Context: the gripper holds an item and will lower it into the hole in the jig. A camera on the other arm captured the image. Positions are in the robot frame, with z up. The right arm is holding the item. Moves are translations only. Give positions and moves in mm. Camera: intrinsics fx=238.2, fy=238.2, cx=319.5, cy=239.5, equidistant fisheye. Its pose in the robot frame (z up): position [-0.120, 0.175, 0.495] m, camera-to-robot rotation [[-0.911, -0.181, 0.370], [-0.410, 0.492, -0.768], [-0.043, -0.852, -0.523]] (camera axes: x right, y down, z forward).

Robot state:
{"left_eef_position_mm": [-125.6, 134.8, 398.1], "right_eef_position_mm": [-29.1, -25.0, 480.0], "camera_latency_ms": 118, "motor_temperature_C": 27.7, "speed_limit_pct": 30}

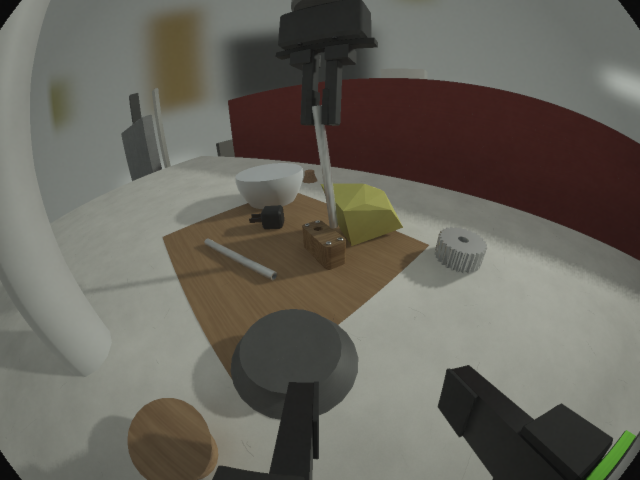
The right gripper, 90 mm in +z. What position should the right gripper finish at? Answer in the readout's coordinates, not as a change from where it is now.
[-29.1, -25.0, 570.0]
